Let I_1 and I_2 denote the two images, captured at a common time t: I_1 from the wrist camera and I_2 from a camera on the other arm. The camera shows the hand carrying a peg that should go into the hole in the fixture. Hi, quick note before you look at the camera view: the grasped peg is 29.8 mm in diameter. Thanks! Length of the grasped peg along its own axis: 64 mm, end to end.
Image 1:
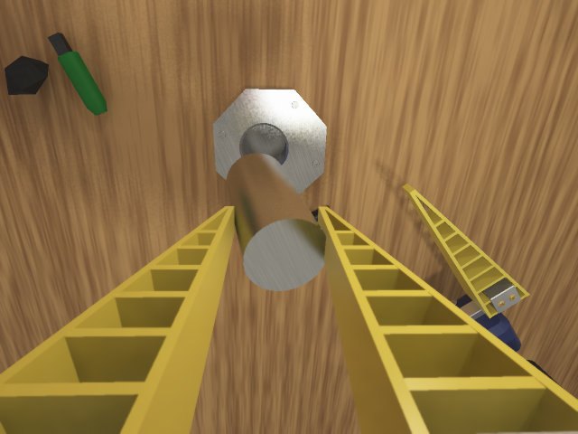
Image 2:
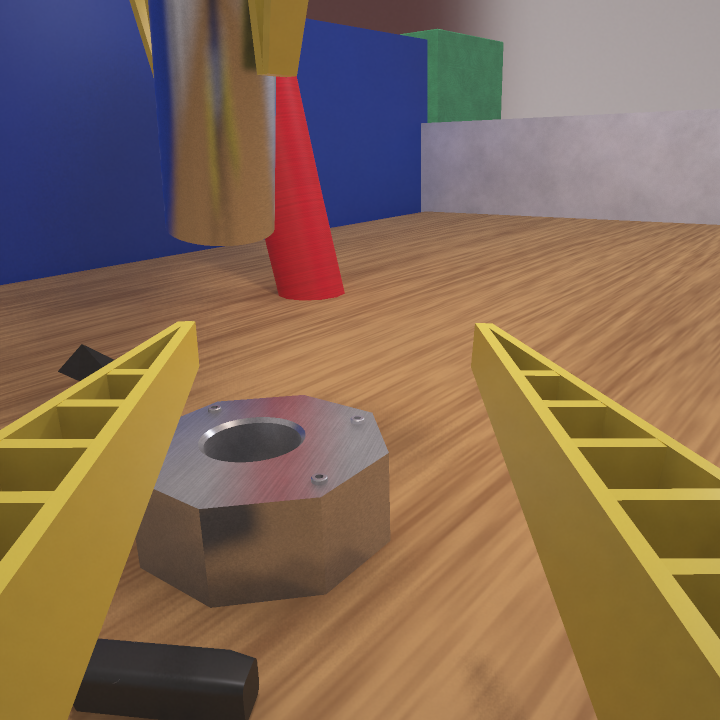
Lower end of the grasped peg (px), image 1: (256, 181)
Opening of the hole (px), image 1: (264, 148)
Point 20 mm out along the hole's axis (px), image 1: (262, 154)
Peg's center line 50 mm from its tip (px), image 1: (278, 234)
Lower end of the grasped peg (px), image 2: (220, 226)
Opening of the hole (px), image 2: (252, 438)
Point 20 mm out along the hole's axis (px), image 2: (247, 377)
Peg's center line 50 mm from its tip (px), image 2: (214, 28)
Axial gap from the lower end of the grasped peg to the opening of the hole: 65.8 mm
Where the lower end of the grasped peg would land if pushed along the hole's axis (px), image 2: (240, 440)
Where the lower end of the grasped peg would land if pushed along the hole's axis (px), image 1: (261, 153)
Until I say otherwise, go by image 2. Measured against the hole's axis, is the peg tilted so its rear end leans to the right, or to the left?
Right
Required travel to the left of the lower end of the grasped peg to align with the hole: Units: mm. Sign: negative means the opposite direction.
-3.6
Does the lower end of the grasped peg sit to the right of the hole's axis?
No
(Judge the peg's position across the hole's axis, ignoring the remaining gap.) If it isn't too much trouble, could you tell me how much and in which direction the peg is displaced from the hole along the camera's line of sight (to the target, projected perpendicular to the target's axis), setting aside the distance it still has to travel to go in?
1.2 mm toward the camera
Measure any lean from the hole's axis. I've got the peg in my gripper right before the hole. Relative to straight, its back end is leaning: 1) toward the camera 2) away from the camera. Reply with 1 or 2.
1
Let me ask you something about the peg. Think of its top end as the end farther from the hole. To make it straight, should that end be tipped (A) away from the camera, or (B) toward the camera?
A
